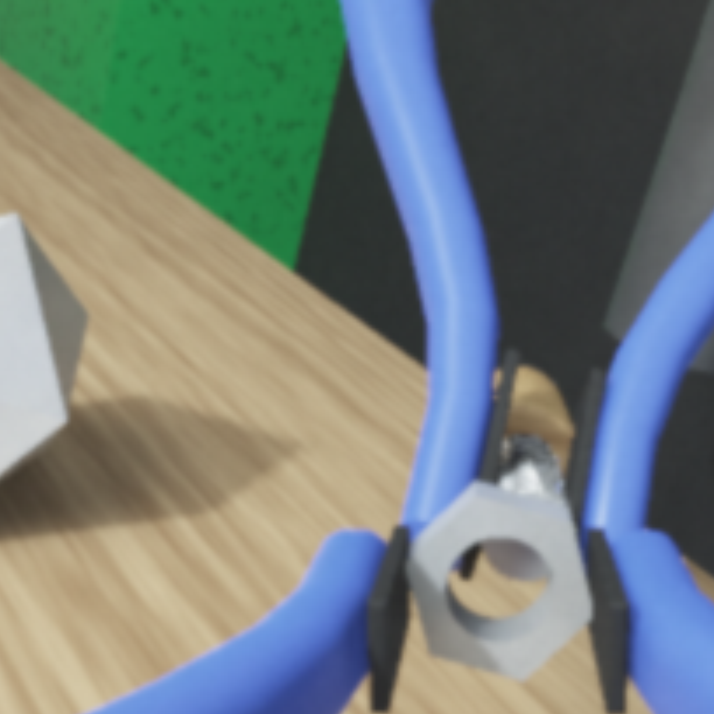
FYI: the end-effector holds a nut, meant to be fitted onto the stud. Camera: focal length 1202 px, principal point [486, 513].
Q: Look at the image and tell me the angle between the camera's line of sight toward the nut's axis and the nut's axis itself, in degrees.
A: 14 deg
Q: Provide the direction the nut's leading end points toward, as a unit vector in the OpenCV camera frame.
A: [-0.01, -0.19, 0.98]
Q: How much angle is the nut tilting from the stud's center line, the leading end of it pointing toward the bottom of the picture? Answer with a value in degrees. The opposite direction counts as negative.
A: +2
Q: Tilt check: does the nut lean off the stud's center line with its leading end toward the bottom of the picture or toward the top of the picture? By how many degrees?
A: Down, 2 deg
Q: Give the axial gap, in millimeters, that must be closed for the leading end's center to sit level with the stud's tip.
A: Hard to tell from nearly end-on: roughly 0 to 6 mm. A look from the side would settle it.
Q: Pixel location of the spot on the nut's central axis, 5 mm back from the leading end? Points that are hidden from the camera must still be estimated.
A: [499, 580]
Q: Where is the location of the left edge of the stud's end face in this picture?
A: [479, 537]
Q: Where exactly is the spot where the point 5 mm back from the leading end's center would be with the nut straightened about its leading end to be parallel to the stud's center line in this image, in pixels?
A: [498, 582]
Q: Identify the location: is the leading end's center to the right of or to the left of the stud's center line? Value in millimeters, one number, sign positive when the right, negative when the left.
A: -2.9
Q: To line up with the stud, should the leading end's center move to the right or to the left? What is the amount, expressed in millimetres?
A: Right, 2.9 mm
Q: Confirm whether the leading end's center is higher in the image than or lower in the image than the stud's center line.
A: Lower
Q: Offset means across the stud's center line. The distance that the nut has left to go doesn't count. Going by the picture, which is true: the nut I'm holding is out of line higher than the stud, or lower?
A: lower
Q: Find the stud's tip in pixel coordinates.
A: [527, 537]
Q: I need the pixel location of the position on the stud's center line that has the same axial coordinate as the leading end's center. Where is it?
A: [527, 538]
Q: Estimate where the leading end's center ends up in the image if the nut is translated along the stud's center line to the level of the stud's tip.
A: [498, 567]
